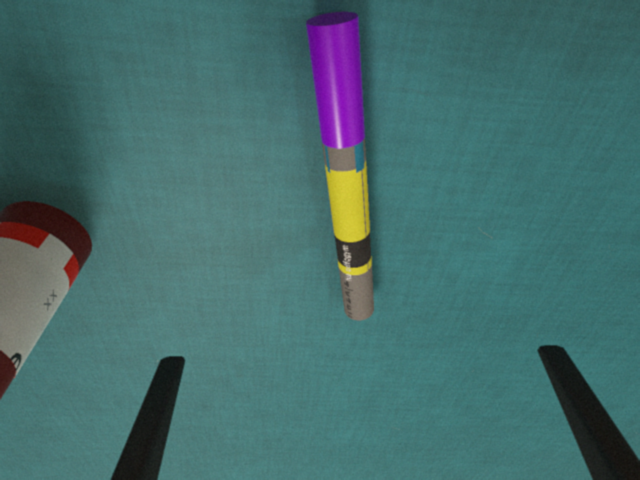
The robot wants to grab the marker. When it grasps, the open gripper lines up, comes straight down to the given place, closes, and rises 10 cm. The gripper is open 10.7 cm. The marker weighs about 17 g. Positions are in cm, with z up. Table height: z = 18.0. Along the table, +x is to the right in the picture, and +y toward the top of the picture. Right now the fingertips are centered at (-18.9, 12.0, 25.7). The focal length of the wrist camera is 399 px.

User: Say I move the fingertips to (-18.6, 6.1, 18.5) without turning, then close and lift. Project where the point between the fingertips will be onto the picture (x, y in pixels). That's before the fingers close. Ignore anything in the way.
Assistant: (347, 299)

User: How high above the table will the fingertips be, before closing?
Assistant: 0.5 cm

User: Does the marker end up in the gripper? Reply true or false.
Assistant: true

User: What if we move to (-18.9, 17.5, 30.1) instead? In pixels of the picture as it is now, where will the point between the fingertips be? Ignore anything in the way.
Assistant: (419, 408)

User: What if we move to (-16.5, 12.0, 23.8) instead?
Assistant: (426, 303)

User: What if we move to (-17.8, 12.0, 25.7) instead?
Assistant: (398, 353)

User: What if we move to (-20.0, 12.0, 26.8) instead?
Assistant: (324, 387)

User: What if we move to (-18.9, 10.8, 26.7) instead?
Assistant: (360, 404)

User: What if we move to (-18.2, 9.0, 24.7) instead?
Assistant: (372, 376)

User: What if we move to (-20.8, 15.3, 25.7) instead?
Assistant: (292, 279)

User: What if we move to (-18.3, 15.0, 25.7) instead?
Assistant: (392, 286)
